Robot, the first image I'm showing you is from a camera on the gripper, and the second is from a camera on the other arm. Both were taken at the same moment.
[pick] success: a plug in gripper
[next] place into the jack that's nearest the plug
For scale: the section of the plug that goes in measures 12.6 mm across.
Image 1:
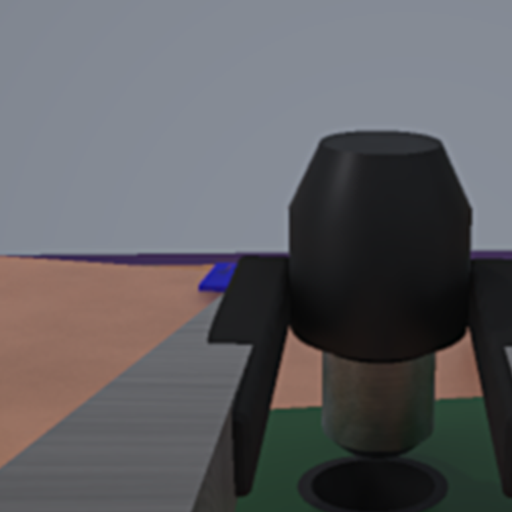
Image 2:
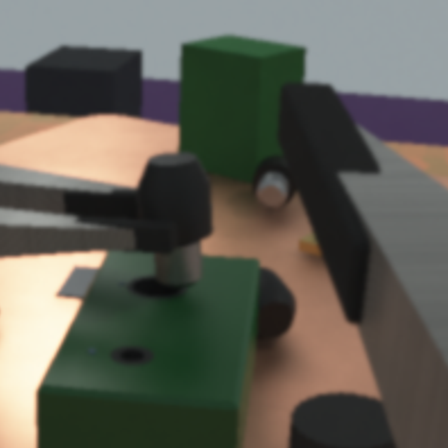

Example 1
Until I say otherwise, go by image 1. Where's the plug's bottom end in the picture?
(378, 440)

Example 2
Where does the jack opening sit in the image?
(373, 484)

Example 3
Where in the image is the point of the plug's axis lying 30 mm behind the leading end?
(380, 180)

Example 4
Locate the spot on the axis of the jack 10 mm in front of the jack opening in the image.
(373, 397)

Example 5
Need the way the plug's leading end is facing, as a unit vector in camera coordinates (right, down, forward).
[-0.02, 0.94, 0.35]

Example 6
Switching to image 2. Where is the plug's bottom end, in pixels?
(179, 282)

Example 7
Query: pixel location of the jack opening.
(157, 286)

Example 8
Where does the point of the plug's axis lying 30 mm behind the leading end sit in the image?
(173, 173)

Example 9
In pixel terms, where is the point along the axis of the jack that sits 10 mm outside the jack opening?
(157, 252)

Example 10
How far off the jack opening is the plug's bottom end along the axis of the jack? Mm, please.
2.5 mm

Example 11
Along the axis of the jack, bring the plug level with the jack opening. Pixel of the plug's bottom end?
(179, 291)

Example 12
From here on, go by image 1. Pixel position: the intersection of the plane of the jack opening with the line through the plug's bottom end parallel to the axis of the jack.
(377, 460)

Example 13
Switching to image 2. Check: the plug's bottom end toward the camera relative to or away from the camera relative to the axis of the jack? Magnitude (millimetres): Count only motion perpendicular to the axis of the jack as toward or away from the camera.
toward, 2.4 mm

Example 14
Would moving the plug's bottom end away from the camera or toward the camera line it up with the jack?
away

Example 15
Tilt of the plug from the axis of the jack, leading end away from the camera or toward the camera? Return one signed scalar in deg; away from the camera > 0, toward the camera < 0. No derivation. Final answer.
-1

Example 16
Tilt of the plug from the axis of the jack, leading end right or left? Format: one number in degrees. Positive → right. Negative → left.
5

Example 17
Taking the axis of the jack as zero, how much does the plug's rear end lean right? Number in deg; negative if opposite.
-5

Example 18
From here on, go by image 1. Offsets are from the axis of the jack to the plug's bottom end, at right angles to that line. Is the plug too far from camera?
Yes

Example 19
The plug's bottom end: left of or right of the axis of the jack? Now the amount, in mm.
right, 0.5 mm
